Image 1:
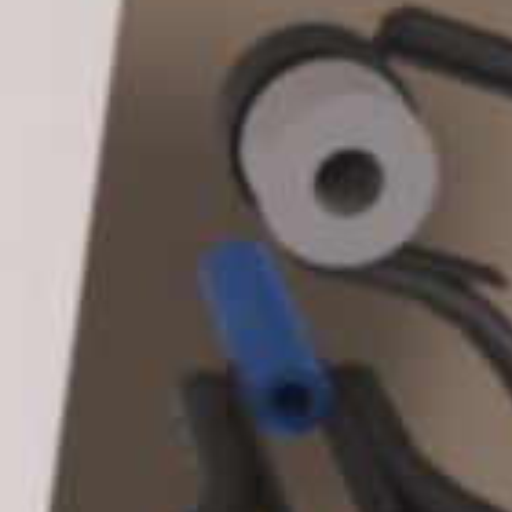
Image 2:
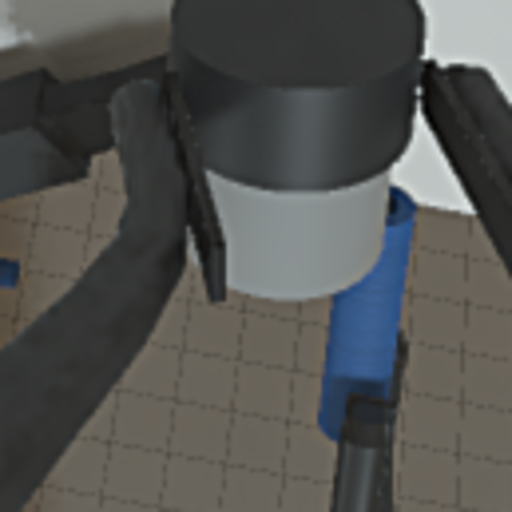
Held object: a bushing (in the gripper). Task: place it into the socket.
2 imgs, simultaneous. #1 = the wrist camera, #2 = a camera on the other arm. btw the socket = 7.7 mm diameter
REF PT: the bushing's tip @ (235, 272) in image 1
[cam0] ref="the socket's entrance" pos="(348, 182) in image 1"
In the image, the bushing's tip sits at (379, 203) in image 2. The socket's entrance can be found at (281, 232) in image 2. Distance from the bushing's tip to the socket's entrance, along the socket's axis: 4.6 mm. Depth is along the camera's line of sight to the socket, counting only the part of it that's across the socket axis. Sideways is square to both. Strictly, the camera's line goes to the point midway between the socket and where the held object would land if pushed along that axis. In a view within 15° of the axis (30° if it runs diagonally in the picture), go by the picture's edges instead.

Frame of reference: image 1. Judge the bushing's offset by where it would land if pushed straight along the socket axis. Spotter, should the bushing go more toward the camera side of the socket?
Yes

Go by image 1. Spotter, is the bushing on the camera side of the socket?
No
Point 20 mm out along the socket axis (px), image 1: (391, 254)
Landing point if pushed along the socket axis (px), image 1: (228, 255)
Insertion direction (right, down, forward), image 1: [-0.08, -0.49, 0.87]
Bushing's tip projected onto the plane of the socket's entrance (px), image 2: (384, 166)
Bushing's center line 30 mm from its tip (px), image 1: (289, 398)
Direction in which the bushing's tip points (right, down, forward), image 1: [-0.09, -0.48, 0.87]
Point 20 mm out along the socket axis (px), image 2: (269, 385)
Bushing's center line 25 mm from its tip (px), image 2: (355, 386)
